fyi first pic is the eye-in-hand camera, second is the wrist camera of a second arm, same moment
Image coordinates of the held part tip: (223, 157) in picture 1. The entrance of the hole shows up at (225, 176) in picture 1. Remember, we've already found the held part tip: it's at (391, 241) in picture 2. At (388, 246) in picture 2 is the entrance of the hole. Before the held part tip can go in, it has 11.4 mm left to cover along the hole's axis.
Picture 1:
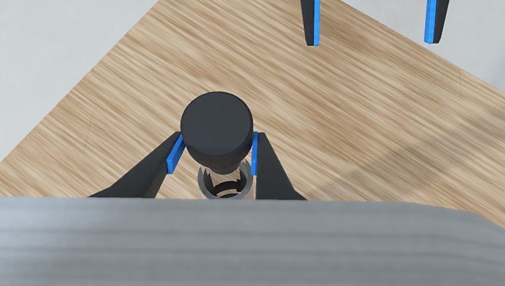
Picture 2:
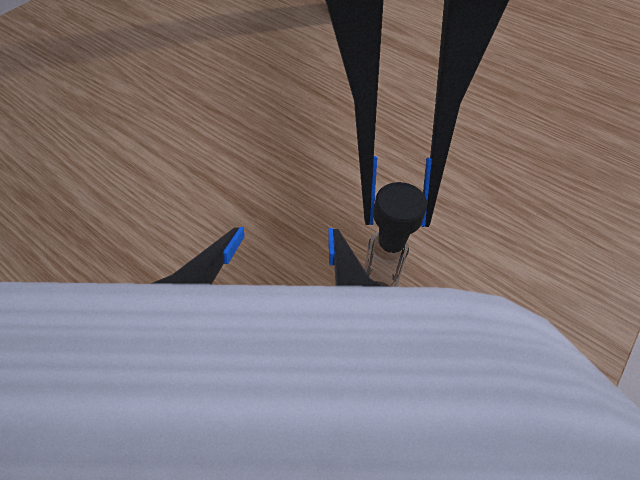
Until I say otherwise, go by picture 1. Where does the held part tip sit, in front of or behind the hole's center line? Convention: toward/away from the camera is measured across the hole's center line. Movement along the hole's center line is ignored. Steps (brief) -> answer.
Picture 1: tip at (223, 157), hole at (225, 176)
Picture 2: tip at (391, 241), hole at (388, 246)
Let g be the gap along the axis, d the offset away from picture 1's camera, and s the offset to the right in picture 1
s ≈ 0.7 mm
In picture 1 it looks 7.6 mm out along the axis: 0.33 g + 0.94 d = 7.6
In picture 2 it looks 2.8 mm out along the axis: 0.53 g - 0.76 d - 0.36 s = 2.8
Solving: g = 11.5 mm, d = 4.0 mm
Answer: Behind
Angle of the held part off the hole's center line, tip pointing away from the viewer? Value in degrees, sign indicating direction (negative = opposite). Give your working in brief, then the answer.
If it were straight, the held part would be seen about 22° from end-on
It's seen about 20° from end-on
Its rear end leans 22 - 20 = 2° toward the viewer, so its tip points away from the viewer
Answer: +2
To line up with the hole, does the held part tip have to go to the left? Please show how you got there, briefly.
Tip at (223, 157), hole at (225, 176)
Gap along the axis ≈ 11.4 mm
Pushed straight in, it lands at (225, 167)
Its miss has a component of 1.7 px to the right
Scale that way ≈ 2.42 px/mm
Offset = 1.7 / 2.42 = 0.7 mm
Answer: Yes
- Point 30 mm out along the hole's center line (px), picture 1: (220, 149)
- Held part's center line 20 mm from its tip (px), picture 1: (219, 139)
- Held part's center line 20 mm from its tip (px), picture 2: (397, 219)
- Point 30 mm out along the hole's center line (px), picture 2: (396, 215)
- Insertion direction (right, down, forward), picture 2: [0.01, 0.53, 0.85]
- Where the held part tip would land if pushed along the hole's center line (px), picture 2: (389, 252)
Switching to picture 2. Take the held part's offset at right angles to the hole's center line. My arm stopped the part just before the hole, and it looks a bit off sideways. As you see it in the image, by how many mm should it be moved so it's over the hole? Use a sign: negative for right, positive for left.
+1.1 mm
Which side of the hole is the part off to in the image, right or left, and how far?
Right, 1.1 mm
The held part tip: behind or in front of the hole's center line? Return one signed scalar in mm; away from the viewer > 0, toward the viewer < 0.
-4.0
